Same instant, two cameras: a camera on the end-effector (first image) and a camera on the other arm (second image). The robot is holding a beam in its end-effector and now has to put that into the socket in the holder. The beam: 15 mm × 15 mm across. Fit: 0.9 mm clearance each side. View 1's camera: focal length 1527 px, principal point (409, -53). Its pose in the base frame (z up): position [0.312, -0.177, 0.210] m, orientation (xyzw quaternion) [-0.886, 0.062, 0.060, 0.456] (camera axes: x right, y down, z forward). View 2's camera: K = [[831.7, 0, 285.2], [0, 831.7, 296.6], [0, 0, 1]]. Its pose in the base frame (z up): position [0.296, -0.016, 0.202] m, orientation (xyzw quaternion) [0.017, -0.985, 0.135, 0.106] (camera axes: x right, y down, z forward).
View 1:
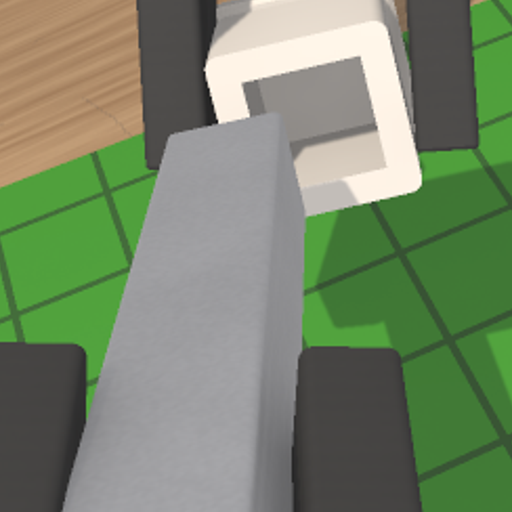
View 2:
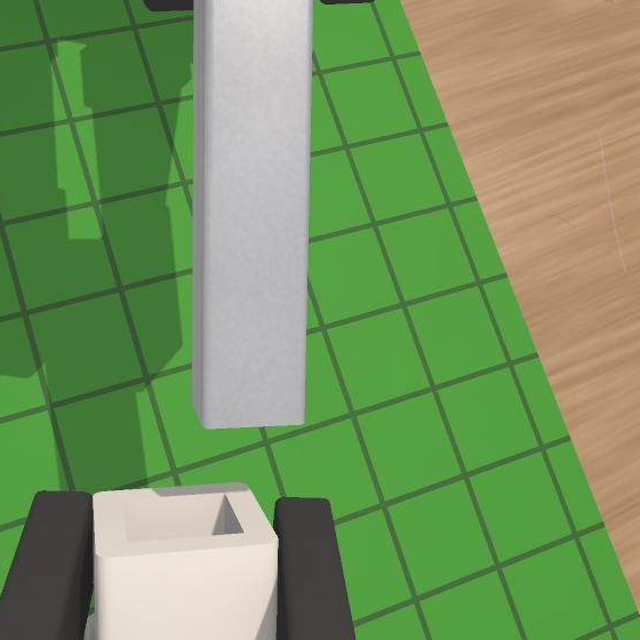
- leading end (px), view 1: (237, 177)
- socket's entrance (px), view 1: (314, 125)
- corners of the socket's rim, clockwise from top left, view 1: (241, 83), (360, 55), (387, 167), (270, 194)
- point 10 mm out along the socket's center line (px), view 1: (314, 150)
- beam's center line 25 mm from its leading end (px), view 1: (225, 257)
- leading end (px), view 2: (246, 413)
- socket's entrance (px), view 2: (179, 515)
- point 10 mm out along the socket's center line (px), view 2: (180, 452)
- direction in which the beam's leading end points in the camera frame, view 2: [-0.02, 0.99, 0.12]
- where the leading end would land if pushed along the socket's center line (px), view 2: (245, 512)
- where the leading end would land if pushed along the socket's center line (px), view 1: (243, 135)
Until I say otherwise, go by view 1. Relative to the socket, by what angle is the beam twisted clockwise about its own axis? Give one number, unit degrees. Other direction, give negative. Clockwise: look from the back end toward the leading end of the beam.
+1
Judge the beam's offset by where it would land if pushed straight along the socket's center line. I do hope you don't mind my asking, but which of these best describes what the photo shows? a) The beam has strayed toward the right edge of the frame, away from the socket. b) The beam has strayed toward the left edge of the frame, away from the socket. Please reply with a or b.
b
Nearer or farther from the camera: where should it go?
nearer
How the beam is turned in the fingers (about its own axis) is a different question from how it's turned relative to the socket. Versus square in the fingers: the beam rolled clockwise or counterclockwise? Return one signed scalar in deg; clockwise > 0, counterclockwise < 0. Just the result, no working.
-16
